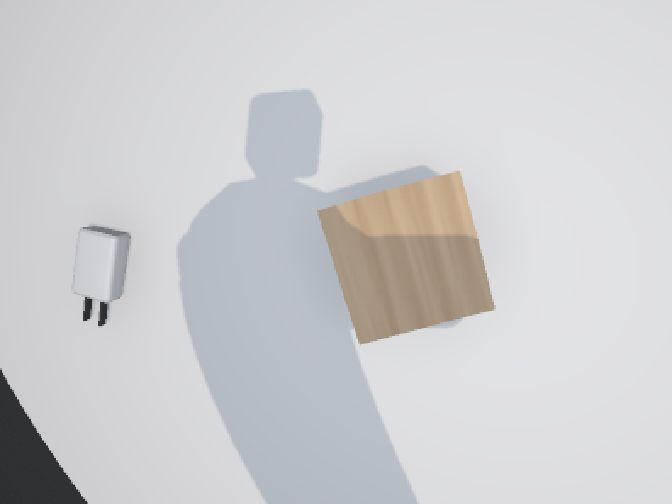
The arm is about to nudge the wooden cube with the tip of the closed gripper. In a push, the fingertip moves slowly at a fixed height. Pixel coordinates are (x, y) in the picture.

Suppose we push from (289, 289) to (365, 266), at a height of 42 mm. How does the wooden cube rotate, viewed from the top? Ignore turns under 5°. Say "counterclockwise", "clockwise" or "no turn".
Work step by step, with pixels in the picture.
In the picture, it goes mostly right.
The center of mass is at (408, 252).
The push's line passes through the center of mass.
Pushing right, through the center of mass, slides it with almost no turn.
Answer: no turn
